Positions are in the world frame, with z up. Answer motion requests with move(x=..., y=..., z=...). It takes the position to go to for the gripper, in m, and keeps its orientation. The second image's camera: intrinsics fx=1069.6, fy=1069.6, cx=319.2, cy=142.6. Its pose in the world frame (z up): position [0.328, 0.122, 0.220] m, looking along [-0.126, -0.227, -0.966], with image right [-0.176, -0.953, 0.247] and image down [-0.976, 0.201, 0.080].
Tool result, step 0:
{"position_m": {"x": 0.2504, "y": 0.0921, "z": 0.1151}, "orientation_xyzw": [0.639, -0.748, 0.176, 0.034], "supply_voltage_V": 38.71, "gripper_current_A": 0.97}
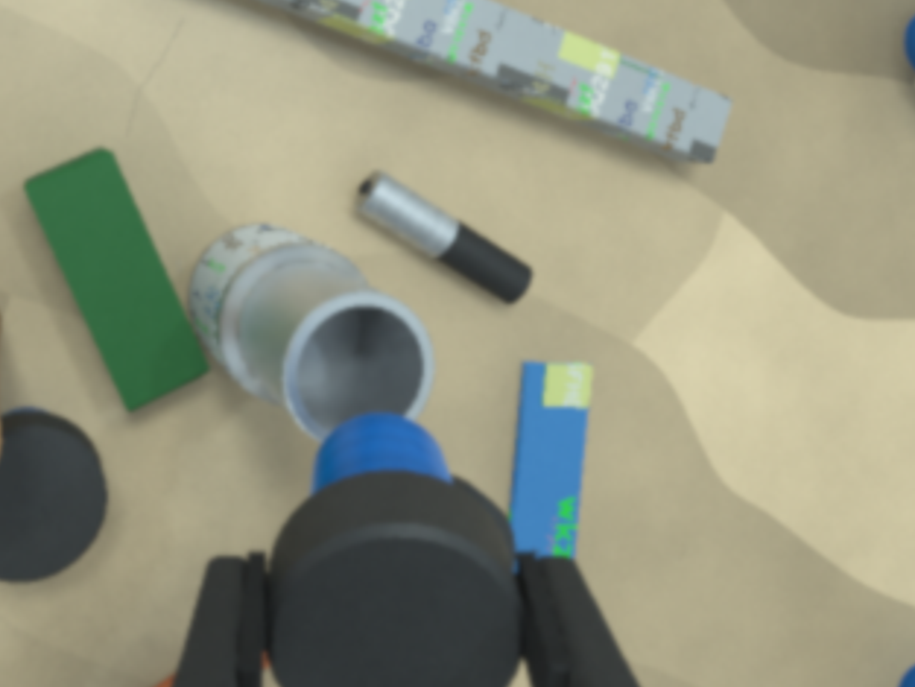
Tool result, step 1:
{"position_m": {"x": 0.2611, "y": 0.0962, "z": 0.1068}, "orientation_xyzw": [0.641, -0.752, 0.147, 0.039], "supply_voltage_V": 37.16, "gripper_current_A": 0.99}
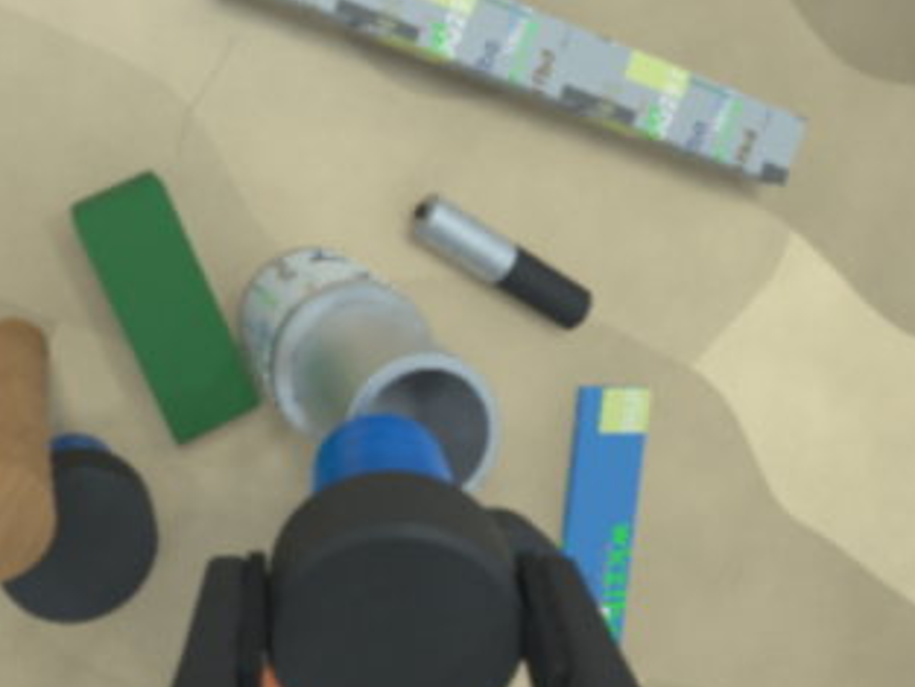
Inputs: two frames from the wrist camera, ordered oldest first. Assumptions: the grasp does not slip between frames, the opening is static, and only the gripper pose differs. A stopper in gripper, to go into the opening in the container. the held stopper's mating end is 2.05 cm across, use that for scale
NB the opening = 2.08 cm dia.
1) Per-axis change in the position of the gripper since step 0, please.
{"x": 0.0107, "y": 0.0041, "z": -0.0083}

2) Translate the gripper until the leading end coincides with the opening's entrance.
move(x=0.2600, y=0.0859, z=0.0967)

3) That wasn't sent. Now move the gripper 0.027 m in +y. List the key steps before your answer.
Now at {"x": 0.2611, "y": 0.0962, "z": 0.1068}
Move by {"x": 0.0000, "y": 0.0270, "z": 0.0000}
x: 0.2611 + 0.0000 = 0.2611
y: 0.0962 + 0.0270 = 0.1232
z: 0.1068 + 0.0000 = 0.1068
So: move(x=0.2611, y=0.1232, z=0.1068)
